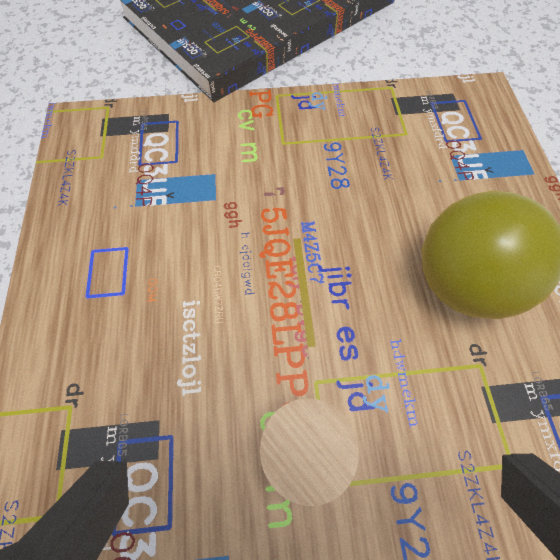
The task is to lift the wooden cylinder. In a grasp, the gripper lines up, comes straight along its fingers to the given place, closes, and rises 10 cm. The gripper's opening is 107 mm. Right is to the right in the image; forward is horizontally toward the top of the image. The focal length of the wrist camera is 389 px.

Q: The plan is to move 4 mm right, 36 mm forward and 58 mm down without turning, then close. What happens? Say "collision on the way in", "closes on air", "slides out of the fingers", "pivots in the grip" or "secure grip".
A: slides out of the fingers

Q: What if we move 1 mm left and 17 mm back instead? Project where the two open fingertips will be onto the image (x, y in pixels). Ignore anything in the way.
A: [112, 555] and [510, 547]

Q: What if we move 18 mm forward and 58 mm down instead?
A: [181, 429] and [423, 425]

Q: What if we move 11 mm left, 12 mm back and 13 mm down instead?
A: [102, 524] and [453, 517]
